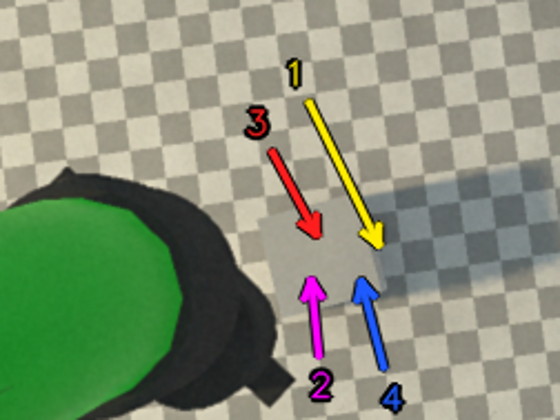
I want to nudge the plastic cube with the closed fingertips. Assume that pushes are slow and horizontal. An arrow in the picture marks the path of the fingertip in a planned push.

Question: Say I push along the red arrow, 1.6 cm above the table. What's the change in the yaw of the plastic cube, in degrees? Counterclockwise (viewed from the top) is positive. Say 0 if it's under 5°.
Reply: 0

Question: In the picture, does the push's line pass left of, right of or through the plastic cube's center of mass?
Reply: Through it

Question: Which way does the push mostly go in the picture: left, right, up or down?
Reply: down
